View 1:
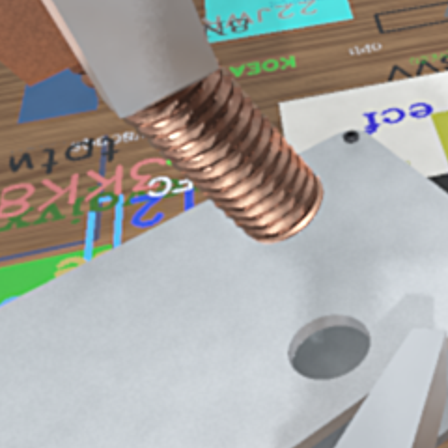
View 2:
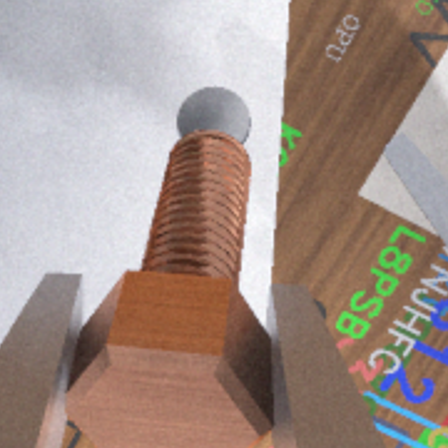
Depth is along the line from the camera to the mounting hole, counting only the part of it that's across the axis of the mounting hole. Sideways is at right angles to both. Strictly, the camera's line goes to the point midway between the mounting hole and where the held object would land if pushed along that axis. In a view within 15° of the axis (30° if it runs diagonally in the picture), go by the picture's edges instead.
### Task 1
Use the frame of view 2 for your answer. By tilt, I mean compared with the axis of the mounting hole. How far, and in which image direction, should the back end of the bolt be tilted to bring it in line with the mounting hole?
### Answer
6° to the right

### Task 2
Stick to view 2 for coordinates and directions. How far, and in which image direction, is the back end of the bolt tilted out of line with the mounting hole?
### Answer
6° to the left

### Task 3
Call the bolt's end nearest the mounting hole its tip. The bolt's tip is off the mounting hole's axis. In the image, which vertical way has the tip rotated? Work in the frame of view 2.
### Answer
Up

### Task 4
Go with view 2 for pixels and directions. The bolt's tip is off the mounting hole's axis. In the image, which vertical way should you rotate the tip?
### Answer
Down

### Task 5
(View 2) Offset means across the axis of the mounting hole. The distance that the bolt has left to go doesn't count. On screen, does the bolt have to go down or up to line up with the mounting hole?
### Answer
Down

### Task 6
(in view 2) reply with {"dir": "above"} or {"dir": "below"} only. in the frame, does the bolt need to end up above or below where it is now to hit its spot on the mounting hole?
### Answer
{"dir": "below"}

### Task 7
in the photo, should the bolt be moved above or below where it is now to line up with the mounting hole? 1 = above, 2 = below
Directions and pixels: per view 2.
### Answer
2

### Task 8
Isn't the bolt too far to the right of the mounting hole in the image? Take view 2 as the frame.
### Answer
No

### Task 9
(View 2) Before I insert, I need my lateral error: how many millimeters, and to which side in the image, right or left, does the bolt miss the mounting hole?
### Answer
1.9 mm, left

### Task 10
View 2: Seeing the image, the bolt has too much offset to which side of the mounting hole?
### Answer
The left
